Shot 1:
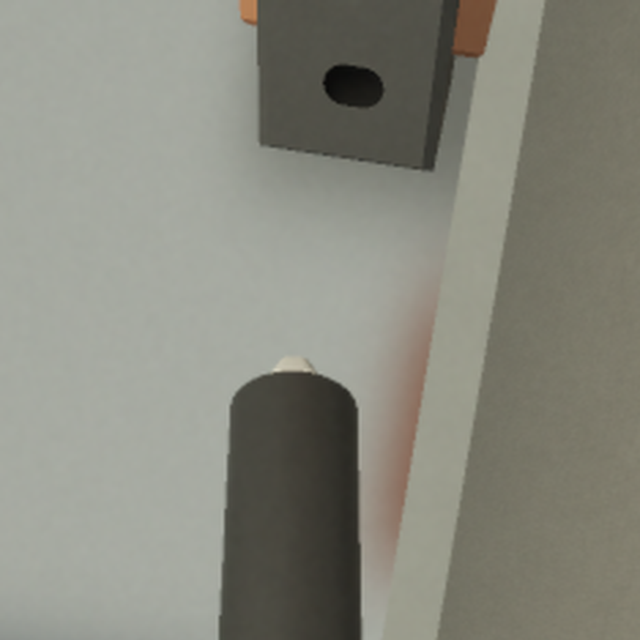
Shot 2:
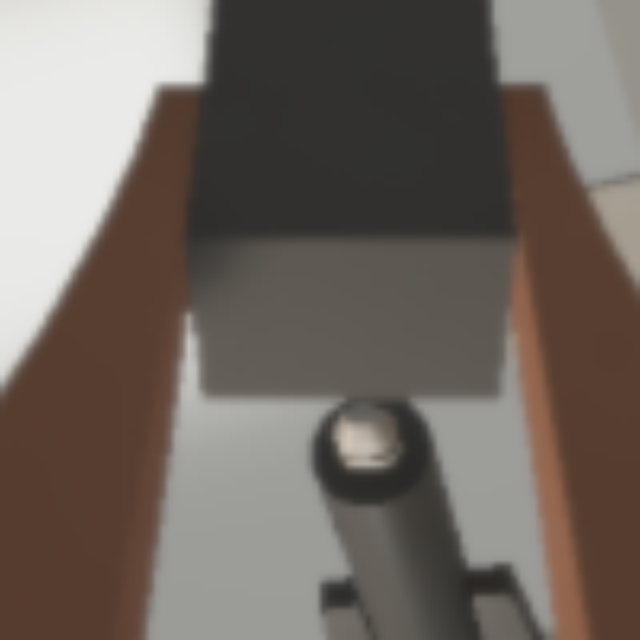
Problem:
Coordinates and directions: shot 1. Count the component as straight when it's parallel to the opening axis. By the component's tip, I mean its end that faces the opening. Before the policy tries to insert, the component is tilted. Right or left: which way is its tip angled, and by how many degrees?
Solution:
Left, 10 degrees
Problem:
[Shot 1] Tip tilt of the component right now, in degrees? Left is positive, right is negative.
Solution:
+10°
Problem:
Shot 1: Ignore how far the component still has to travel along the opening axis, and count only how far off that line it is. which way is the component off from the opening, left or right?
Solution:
right
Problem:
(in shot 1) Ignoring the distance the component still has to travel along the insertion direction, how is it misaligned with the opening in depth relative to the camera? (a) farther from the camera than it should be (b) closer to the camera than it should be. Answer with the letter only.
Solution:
a
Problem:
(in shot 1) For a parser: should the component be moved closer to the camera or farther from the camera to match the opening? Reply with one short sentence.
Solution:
It should be moved closer to the camera.
